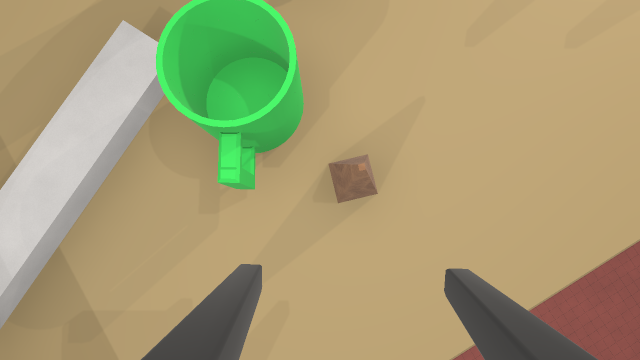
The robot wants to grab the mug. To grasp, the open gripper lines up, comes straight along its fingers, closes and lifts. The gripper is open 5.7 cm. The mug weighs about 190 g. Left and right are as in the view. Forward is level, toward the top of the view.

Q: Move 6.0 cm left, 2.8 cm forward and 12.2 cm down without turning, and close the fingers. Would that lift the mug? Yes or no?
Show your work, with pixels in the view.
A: Open fingertips: (196, 203) and (287, 205)
Their height above the table: 3.5 cm
Way in: clear.
Between the pads: nothing. They close 0.6 cm to the side of it.
Answer: No
